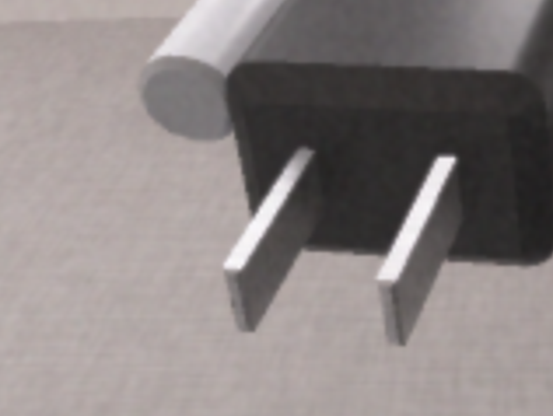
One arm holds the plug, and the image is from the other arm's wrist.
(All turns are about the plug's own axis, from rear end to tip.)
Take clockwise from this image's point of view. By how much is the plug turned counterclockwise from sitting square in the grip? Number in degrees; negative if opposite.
+10
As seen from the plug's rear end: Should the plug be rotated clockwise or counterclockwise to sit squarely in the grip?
counterclockwise
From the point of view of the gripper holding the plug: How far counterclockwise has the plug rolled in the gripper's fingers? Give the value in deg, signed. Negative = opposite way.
-10
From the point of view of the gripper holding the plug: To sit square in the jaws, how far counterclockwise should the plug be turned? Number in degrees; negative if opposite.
+10
